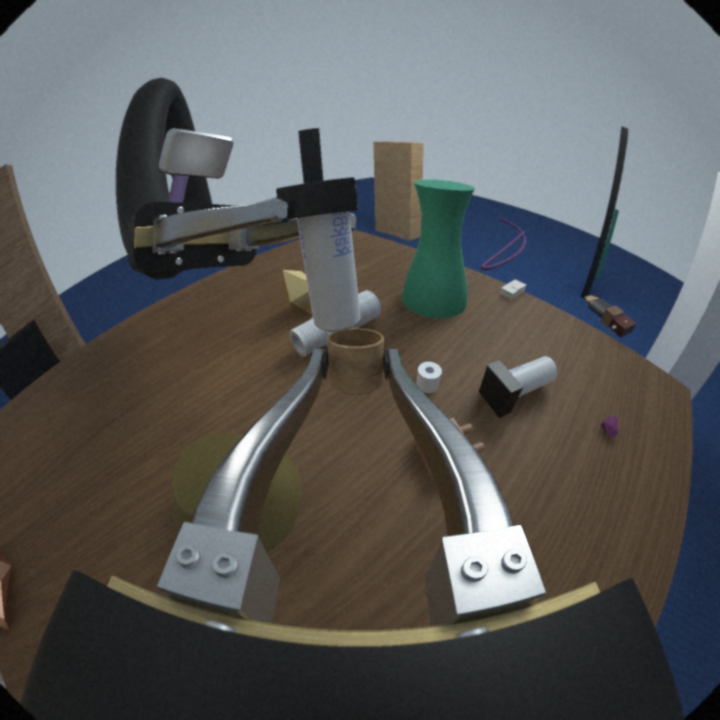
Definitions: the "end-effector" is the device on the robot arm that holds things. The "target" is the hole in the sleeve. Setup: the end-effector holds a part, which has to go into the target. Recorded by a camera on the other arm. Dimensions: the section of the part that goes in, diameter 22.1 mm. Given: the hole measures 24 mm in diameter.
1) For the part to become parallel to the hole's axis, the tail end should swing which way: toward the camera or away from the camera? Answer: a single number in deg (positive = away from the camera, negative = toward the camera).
7

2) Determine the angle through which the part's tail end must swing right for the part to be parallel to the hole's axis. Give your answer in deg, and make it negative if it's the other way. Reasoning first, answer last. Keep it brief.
Tip at (337, 323)
50 mm back along its center line: (323, 217)
If it were straight, that would be at (335, 216)
The difference has a component of 11.7 px left
At about 2.33 px/mm, that's 11.7 / 2.33 = 5.0 mm
Its tail end leans asin(5.0 / 50) = 6° that way, so its tip points right
Answer: 6

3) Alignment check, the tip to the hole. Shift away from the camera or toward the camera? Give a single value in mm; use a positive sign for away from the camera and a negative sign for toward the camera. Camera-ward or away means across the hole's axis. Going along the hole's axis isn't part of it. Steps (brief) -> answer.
Tip at (337, 323), hole at (355, 337)
Gap along the axis ≈ 5.6 mm
Pushed straight in, it lands at (337, 334)
Its miss has a component of 2.8 px away from the camera
Scale that way ≈ 0.71 px/mm
Offset = 2.8 / 0.71 = 3.9 mm
Answer: -3.9

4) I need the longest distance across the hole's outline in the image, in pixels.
51 px

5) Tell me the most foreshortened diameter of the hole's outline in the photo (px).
17 px

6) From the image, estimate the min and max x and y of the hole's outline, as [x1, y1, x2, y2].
[330, 329, 381, 346]

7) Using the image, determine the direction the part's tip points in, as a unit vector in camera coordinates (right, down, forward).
[0.09, 0.85, 0.52]
